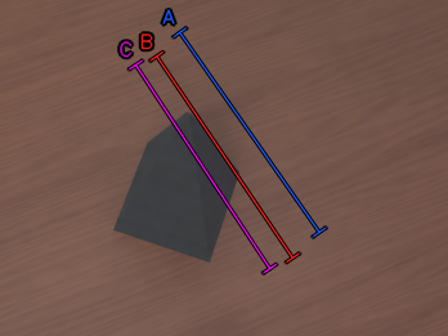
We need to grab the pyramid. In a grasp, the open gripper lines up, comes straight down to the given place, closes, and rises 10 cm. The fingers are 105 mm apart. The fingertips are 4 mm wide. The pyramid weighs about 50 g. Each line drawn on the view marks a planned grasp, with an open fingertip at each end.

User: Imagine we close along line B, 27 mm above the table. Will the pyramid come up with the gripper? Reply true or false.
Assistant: false
